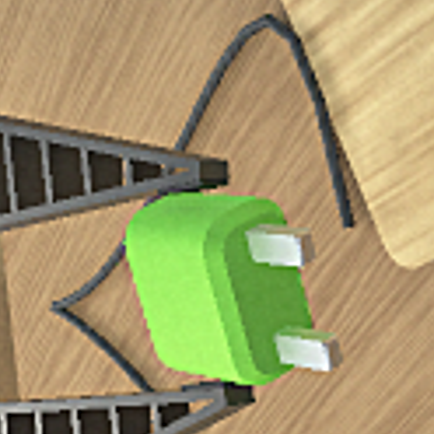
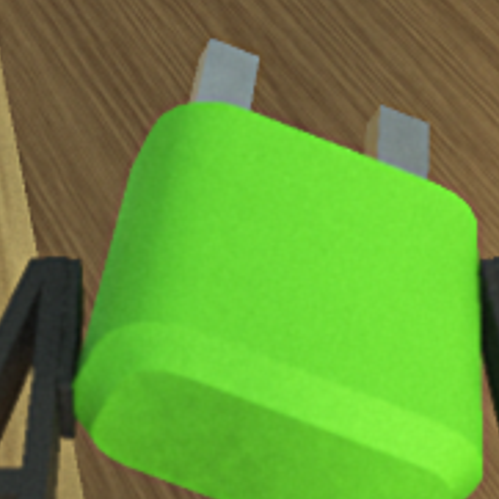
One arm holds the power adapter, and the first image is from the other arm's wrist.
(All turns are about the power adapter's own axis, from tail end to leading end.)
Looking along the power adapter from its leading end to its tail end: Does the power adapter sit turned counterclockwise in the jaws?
yes
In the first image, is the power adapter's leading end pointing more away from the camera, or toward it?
toward
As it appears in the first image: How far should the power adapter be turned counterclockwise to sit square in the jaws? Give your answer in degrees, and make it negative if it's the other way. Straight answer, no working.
-19.4
